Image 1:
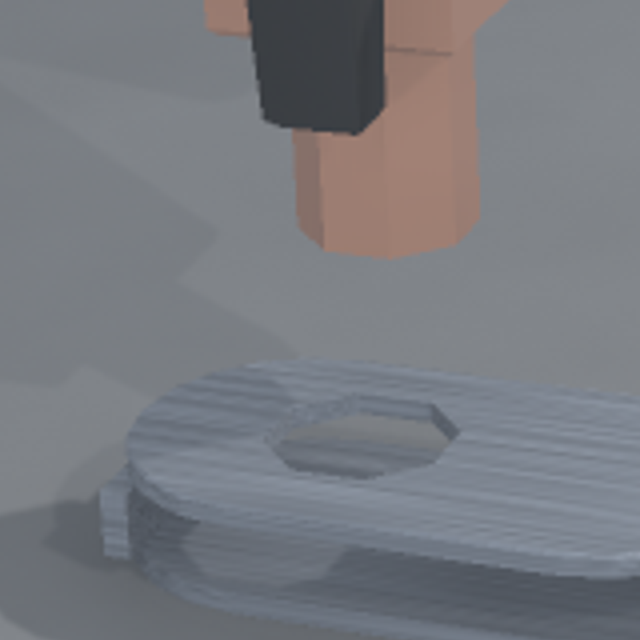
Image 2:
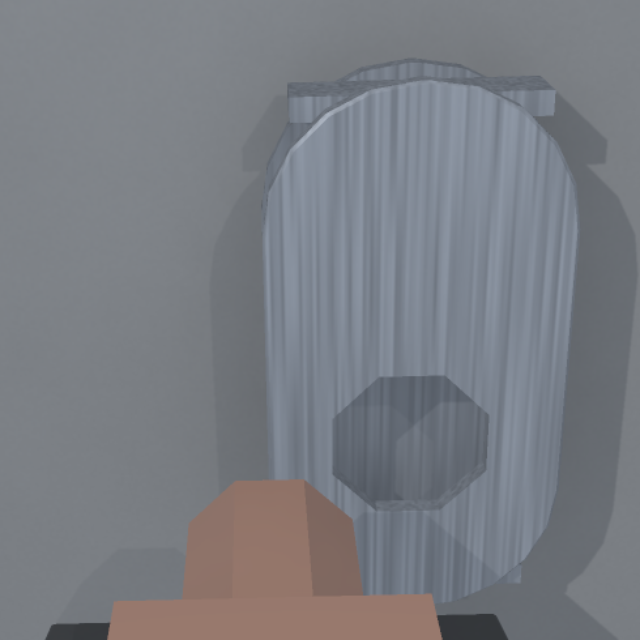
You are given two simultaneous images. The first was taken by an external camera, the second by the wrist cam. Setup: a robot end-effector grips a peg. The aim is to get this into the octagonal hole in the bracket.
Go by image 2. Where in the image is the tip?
(271, 549)
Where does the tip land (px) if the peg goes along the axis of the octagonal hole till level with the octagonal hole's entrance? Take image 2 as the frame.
(269, 469)
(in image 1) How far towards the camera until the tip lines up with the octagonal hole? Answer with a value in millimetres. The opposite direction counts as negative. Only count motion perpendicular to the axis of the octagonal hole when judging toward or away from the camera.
17.6
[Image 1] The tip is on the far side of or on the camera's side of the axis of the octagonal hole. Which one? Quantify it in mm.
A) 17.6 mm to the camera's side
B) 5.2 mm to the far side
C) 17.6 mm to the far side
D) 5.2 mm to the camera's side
C
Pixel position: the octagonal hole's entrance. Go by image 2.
(410, 445)
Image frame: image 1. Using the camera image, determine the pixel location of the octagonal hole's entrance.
(361, 435)
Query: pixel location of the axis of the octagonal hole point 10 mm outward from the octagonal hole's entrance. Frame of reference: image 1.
(357, 349)
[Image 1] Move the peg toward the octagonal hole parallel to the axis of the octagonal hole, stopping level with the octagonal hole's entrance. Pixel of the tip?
(396, 363)
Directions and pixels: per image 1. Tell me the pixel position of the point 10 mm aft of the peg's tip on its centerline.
(384, 137)
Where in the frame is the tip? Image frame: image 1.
(389, 222)
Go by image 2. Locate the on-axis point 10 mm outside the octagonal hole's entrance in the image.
(421, 489)
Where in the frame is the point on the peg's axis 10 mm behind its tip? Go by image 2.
(272, 606)
